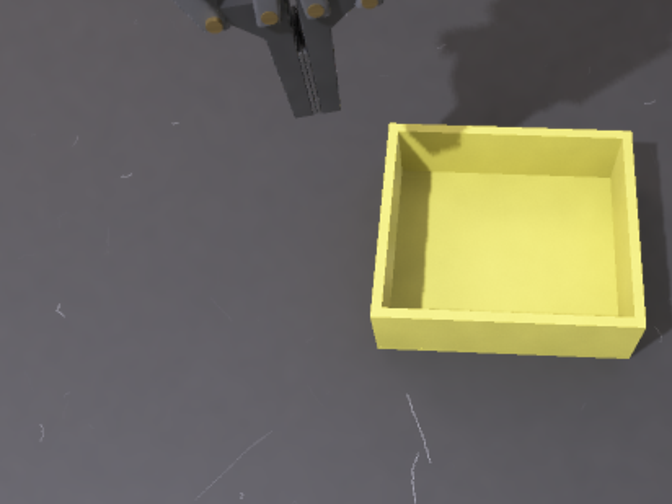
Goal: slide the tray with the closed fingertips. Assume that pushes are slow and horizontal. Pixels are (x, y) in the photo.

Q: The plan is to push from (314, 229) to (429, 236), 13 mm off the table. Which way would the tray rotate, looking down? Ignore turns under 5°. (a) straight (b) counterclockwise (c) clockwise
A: a
